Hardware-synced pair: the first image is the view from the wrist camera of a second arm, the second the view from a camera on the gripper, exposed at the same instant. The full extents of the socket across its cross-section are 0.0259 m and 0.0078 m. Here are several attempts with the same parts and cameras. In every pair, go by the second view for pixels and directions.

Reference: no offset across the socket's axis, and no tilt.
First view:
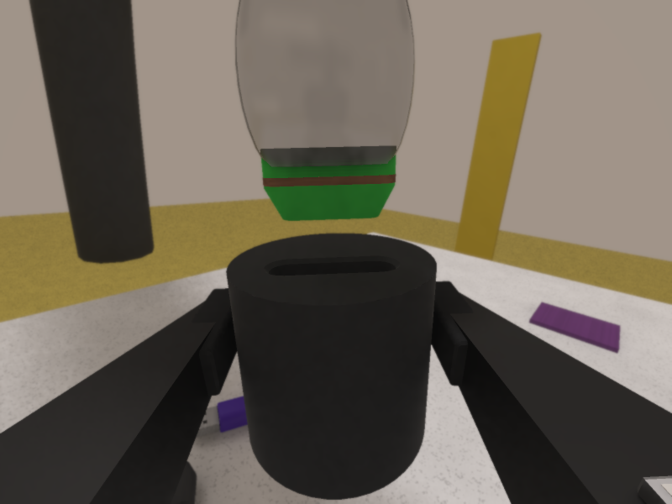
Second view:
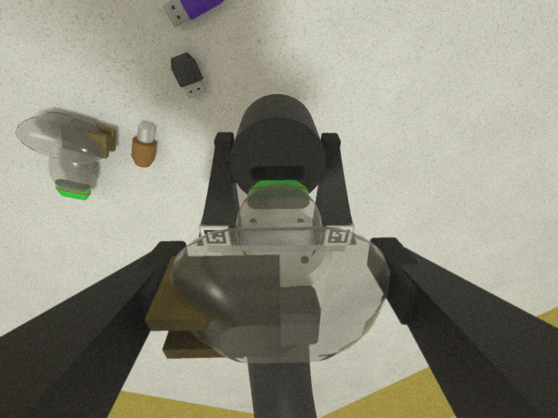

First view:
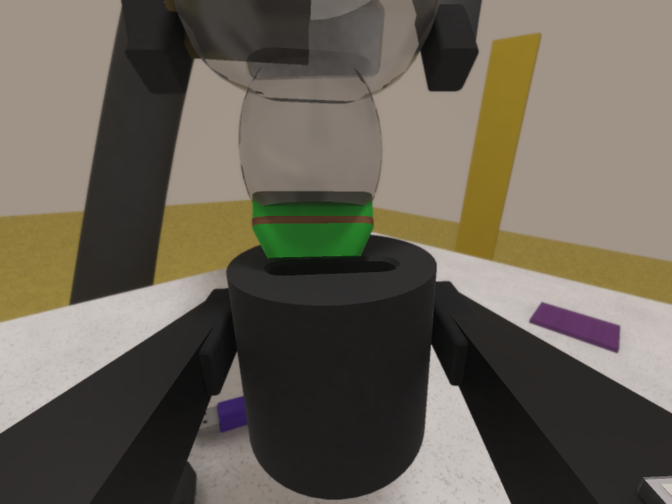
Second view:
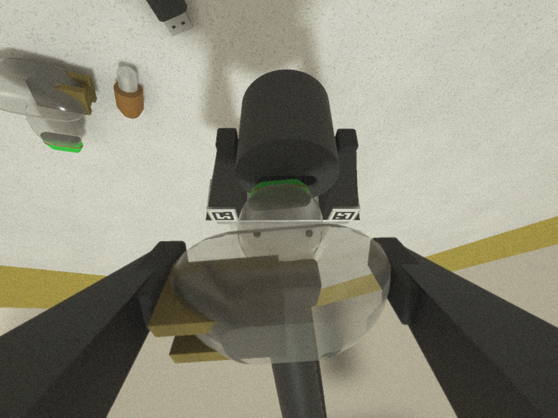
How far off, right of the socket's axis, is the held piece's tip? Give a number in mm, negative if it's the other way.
-3.5
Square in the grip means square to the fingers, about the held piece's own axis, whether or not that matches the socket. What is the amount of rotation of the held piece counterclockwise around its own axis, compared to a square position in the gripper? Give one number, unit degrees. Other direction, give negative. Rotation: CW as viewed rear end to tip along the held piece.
+5
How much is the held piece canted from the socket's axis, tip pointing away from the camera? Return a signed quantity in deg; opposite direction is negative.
+24
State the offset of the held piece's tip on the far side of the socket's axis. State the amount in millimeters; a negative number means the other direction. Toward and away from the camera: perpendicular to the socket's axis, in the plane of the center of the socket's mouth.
-0.3
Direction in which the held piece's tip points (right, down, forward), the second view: [-0.02, -0.58, 0.81]

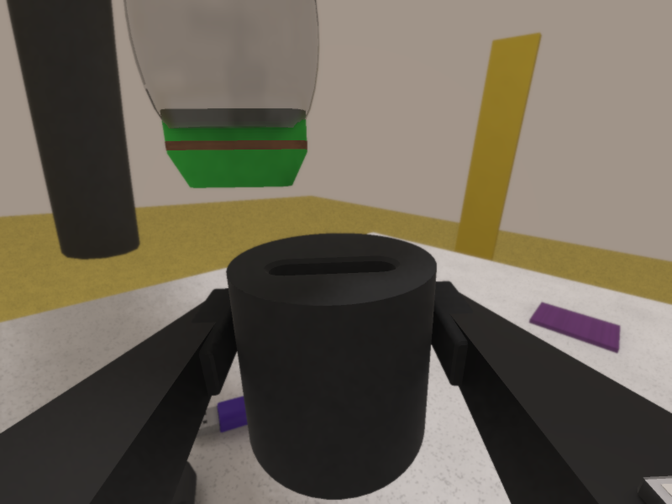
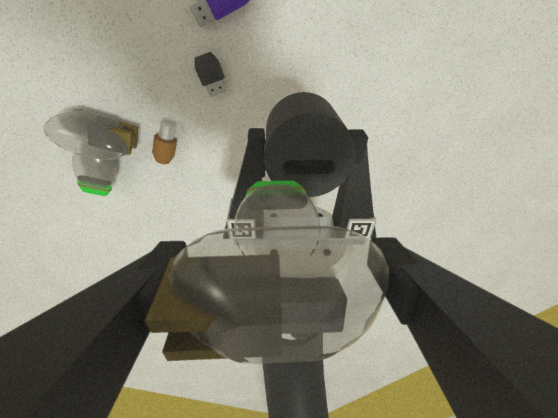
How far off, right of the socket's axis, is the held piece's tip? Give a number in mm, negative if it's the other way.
-16.2
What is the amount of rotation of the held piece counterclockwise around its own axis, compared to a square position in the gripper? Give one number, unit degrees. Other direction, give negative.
0
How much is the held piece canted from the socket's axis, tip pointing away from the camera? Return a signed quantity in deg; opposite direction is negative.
0
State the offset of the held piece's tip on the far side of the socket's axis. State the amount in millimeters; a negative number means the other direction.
-2.3
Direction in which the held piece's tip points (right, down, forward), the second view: [-0.04, -0.58, 0.82]
